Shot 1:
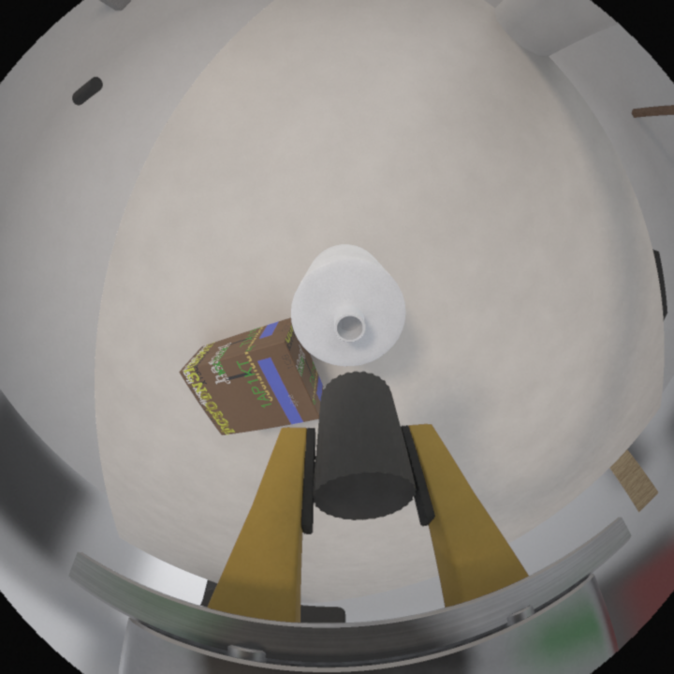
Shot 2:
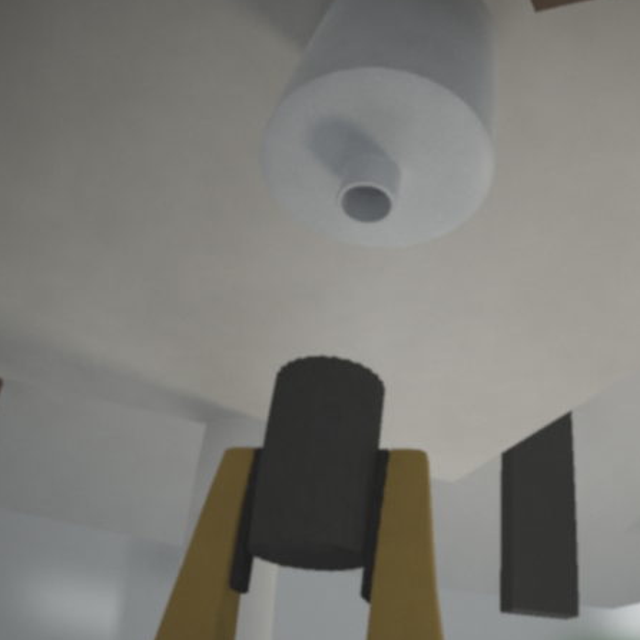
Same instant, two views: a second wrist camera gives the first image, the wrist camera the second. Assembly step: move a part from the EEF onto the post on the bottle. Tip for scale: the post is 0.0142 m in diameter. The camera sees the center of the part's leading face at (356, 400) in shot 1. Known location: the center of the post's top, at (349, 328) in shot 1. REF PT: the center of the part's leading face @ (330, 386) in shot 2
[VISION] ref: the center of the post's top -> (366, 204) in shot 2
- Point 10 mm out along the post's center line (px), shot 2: (359, 234)
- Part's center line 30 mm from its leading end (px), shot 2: (309, 548)
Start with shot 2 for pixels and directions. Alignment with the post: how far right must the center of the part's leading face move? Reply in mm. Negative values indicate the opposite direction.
0
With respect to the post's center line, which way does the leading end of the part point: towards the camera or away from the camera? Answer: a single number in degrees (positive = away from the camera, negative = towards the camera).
0
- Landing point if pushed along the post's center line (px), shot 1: (349, 329)
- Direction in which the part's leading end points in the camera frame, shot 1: [0.01, -0.43, 0.90]
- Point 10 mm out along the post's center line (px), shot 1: (350, 337)
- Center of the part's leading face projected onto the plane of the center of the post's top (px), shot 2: (365, 202)
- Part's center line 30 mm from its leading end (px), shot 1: (364, 494)
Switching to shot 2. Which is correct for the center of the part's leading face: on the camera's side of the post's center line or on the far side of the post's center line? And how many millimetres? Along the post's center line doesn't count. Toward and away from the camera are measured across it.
Camera's side, 1 mm
